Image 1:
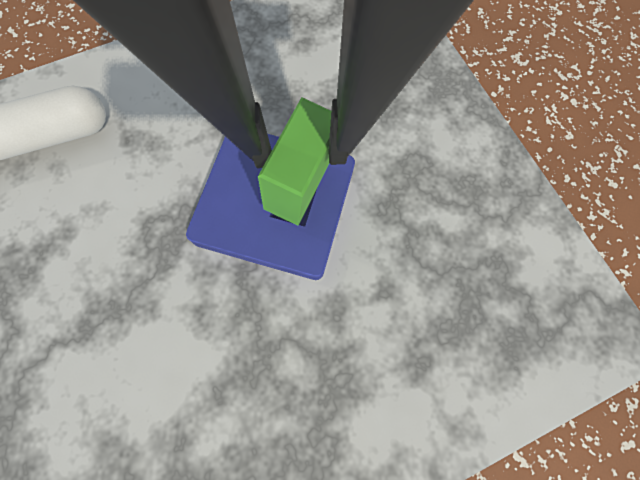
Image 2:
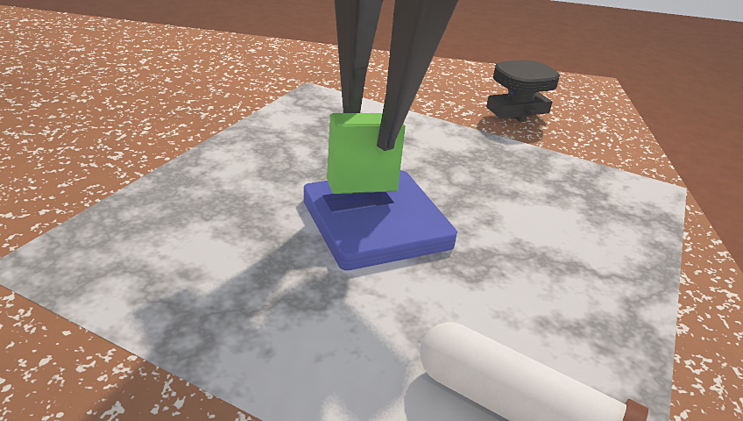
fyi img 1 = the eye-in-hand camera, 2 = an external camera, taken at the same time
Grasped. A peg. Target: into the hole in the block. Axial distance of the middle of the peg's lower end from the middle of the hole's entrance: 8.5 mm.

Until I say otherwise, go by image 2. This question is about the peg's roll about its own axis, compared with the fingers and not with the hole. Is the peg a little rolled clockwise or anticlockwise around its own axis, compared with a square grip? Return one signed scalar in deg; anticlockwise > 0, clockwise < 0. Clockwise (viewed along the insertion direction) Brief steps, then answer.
Across its bottom, its midline runs from (331,187) to (391,185)
Square in the fingers, that would run from (337,193) to (384,179)
So it's rolled about 28° clockwise
=> -28
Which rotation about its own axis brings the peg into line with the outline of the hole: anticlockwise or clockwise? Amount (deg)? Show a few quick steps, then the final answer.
Across its bottom, its midline runs from (331,187) to (391,185)
Matched to the hole, that would run from (332,189) to (389,183)
So it's rolled about 9° clockwise
=> Anticlockwise, 9°
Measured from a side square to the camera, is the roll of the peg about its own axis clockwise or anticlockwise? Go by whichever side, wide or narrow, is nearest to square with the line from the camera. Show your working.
Across its bottom, its midline runs from (331,187) to (391,185)
Square to the camera, that would run from (331,183) to (392,188)
So it's rolled about 15° anticlockwise
=> Anticlockwise
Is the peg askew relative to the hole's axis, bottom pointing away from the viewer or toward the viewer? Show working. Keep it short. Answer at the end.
Bottom at (361,186)
30 mm back along its center line: (365,140)
If it were straight, that would be at (365,142)
The difference has a component of 2.3 px away from the viewer
At about 0.8 px/mm, that's 2.3 / 0.8 = 2.9 mm
Its tail end leans asin(2.9 / 30) = 6° that way, so its bottom points toward the viewer
=> Toward
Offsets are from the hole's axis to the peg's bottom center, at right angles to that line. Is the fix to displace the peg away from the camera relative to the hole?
No
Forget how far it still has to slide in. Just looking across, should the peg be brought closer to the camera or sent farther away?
closer
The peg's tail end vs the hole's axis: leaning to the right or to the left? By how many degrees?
0°
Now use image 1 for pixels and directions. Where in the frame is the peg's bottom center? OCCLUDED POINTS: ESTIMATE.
(297,185)
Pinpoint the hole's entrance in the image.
(298,188)
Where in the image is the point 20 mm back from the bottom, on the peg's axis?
(299,168)
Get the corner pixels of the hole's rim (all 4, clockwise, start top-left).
(291,152), (325,161), (305,226), (269,216)
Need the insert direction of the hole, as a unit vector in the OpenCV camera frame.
[-0.01, 0.27, 0.96]
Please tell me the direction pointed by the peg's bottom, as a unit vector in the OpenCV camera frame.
[-0.08, 0.21, 0.97]
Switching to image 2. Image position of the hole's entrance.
(358,199)
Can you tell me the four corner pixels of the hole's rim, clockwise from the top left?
(321,195), (381,186), (394,202), (332,212)
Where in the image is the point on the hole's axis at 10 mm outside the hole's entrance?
(359,185)
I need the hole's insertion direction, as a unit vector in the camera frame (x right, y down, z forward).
[-0.08, 0.82, 0.56]
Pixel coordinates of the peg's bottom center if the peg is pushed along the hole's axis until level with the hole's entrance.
(360,197)
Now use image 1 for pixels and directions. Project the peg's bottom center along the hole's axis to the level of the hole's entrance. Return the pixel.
(298,192)
